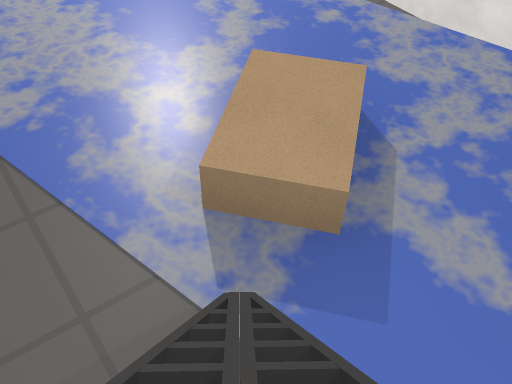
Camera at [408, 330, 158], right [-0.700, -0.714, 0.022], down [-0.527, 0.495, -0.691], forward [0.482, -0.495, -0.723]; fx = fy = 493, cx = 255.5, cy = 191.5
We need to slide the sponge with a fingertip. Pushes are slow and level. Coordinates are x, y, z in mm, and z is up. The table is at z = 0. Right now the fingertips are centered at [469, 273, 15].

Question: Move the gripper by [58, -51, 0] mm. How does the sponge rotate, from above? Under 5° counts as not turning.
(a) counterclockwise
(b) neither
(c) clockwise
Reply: c

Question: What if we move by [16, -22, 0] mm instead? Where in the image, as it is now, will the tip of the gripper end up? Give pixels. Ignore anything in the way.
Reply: [253, 242]

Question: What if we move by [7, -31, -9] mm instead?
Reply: [288, 258]

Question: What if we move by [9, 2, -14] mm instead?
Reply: [217, 315]

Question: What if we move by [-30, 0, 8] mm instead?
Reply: [309, 360]

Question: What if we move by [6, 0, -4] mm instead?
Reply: [226, 301]

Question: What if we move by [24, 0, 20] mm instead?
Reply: [189, 228]

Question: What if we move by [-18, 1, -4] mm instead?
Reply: [275, 353]
